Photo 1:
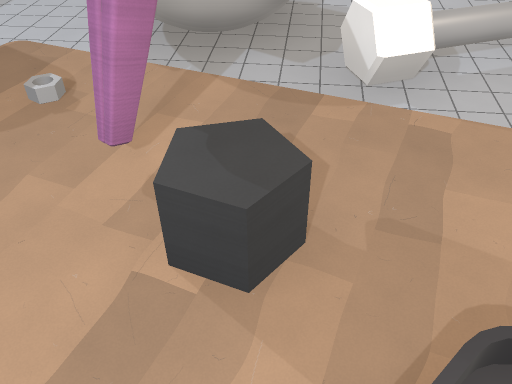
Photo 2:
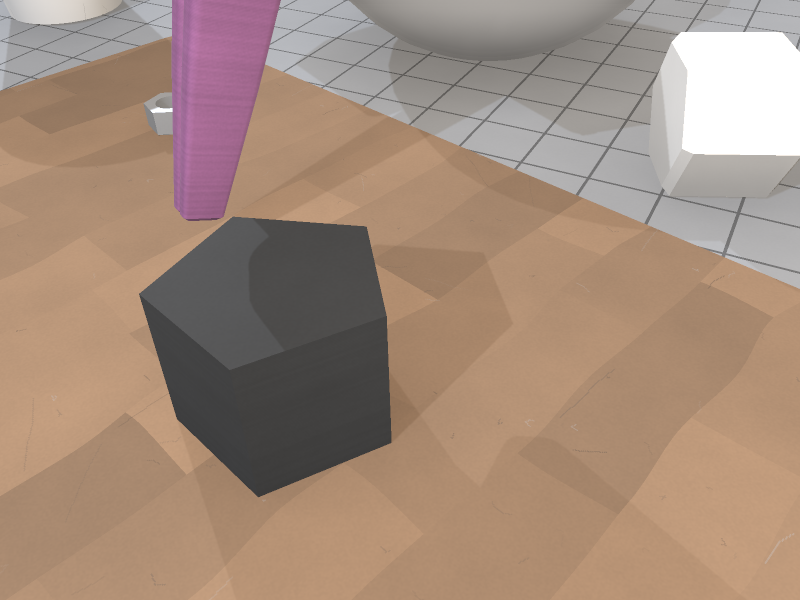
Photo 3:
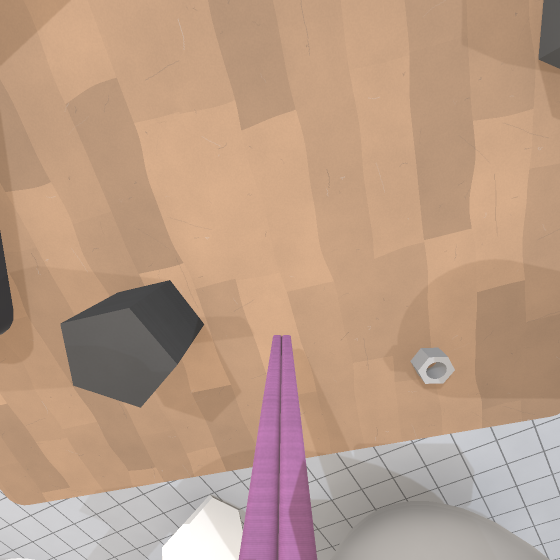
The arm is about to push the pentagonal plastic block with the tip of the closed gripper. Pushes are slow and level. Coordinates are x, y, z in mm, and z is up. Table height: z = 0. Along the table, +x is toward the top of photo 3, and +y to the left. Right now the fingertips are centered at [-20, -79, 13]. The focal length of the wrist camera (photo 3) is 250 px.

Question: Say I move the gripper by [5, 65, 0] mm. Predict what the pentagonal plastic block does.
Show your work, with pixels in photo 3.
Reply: The push goes from [282, 341] to [171, 332].
In photo 3, it goes mostly left.
The center of mass is at [140, 337]. Projected to the push's height, it's at [147, 331].
The push's line passes through the center of mass.
Pushing left, through the center of mass, slides it with almost no turn.
Answer: It slides along with almost no turn.
